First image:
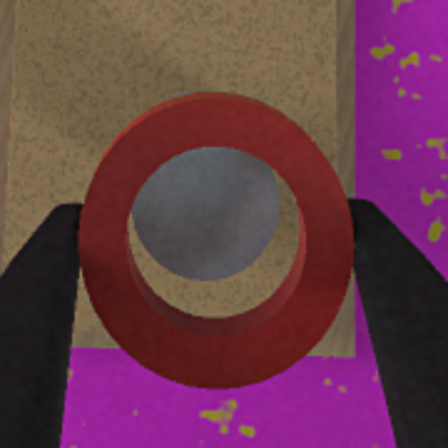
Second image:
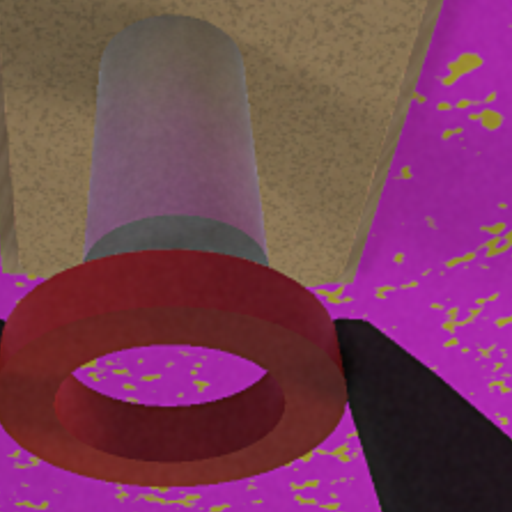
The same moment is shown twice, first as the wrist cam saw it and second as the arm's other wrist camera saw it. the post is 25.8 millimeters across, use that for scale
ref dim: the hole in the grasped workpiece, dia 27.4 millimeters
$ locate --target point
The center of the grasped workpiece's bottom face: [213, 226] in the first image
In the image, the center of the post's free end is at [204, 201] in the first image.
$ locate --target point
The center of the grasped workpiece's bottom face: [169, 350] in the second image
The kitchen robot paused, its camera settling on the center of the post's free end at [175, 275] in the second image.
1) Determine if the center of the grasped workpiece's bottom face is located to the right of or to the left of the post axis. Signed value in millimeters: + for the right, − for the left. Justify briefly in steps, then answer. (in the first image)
Leading end at [213, 226], post at [204, 201]
Gap along the axis ≈ 11.6 mm
Pushed straight on, it lands at [211, 206]
Its miss has a component of 6.1 px to the right
Scale that way ≈ 5.79 px/mm
Offset = 6.1 / 5.79 = 1.1 mm
So: +1.1
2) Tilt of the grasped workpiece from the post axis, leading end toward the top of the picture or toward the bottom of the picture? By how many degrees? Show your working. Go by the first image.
Leading end at [213, 226]
10 mm back along its center line: [216, 245]
If it were straight, that would be at [216, 245]
The difference has a component of 0.0 px toward the bottom of the picture
At about 7.12 px/mm, that's 0.0 / 7.12 = 0.0 mm
Its back end leans asin(0.0 / 10) = 0° that way
So: 0°
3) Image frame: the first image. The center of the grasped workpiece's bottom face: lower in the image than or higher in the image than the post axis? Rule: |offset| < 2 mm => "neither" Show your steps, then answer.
Leading end at [213, 226], post at [204, 201]
Gap along the axis ≈ 11.6 mm
Pushed straight on, it lands at [211, 206]
Its miss has a component of 4.5 px toward the bottom of the picture
Scale that way ≈ 6.09 px/mm
Offset = 4.5 / 6.09 = 0.7 mm
So: neither
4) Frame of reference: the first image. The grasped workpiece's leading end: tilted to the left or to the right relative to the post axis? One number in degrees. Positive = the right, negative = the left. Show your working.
Leading end at [213, 226]
10 mm back along its center line: [216, 245]
If it were straight, that would be at [216, 245]
The difference has a component of 0.0 px to the right
At about 6.72 px/mm, that's 0.0 / 6.72 = 0.0 mm
Its back end leans asin(0.0 / 10) = 0° that way
So: 0
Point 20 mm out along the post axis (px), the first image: [209, 237]
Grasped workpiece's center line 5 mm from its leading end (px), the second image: [169, 389]
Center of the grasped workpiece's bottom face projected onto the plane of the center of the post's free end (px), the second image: [168, 271]
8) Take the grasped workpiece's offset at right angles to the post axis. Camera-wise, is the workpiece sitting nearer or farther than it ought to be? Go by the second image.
nearer
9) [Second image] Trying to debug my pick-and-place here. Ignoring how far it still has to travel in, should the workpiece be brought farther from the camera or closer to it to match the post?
Farther
